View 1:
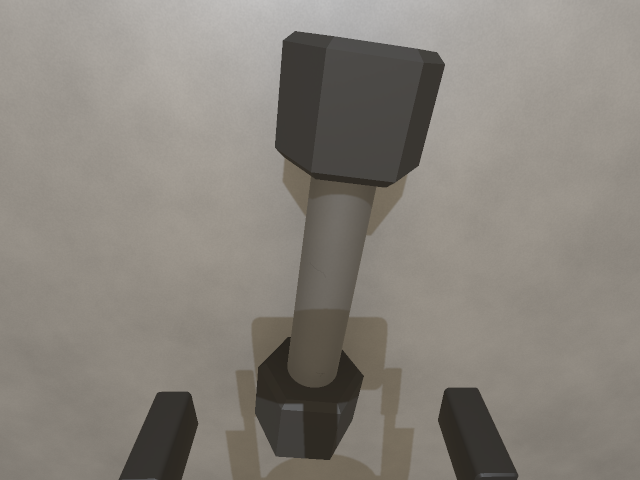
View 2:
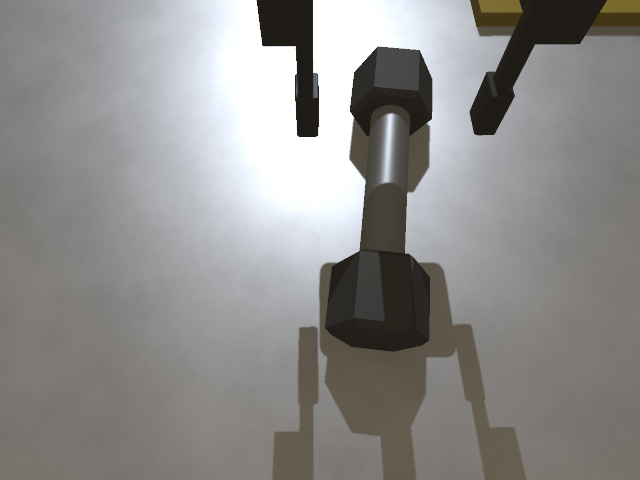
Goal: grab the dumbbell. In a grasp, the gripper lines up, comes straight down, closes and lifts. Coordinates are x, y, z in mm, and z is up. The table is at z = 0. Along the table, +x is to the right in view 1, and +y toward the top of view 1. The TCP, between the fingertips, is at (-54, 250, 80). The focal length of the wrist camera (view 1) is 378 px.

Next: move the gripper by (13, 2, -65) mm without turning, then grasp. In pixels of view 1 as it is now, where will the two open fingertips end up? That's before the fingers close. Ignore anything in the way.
(266, 274) and (426, 272)

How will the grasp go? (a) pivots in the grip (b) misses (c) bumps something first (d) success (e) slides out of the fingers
d

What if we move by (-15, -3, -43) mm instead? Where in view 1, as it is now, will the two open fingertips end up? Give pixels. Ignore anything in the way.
(189, 317) and (369, 315)

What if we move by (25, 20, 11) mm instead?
(275, 388) and (569, 384)
